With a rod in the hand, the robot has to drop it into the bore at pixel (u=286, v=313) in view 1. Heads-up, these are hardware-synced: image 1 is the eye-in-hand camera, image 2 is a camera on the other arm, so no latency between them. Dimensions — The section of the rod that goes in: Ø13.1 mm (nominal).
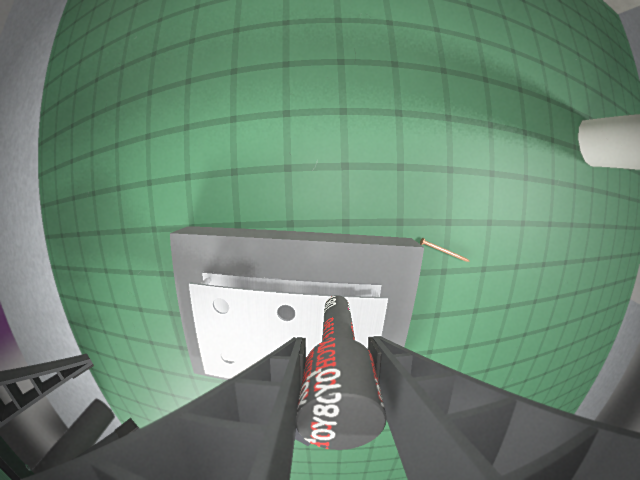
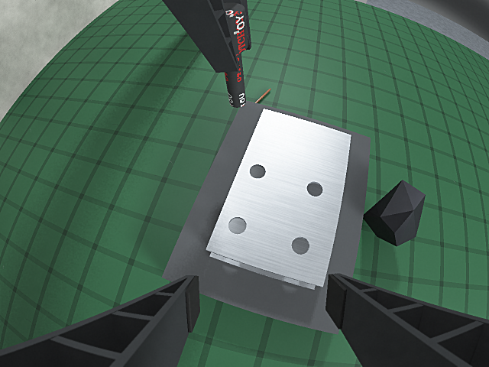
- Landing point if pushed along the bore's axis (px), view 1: (335, 278)
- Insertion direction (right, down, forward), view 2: [-0.01, 0.46, 0.89]
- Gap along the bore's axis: 39.7 mm
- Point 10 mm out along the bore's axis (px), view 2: (258, 164)
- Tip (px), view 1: (337, 307)
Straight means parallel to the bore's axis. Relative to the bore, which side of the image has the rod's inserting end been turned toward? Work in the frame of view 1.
Right
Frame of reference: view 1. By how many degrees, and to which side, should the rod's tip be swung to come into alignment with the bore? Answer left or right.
2 degrees, left
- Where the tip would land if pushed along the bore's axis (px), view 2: (238, 133)
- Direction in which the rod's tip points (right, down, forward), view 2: [0.07, 0.47, 0.88]
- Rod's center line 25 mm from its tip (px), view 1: (338, 329)
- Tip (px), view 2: (237, 101)
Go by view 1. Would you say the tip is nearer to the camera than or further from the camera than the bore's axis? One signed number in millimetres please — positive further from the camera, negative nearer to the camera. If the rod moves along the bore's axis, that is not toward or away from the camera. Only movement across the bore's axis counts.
-31.5
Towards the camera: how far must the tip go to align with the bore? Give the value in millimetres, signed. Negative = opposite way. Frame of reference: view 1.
-31.5
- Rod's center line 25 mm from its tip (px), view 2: (234, 77)
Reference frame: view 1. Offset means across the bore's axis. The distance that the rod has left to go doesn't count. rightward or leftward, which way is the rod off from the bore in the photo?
rightward
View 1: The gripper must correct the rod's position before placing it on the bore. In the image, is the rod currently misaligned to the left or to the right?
To the right
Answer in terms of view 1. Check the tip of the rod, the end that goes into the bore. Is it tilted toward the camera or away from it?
Away from it
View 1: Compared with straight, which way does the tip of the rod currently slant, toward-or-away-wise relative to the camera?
Away from the camera
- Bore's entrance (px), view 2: (257, 171)
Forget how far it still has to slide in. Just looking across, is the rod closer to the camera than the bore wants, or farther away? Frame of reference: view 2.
farther away
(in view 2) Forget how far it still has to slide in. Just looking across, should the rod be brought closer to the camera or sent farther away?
closer
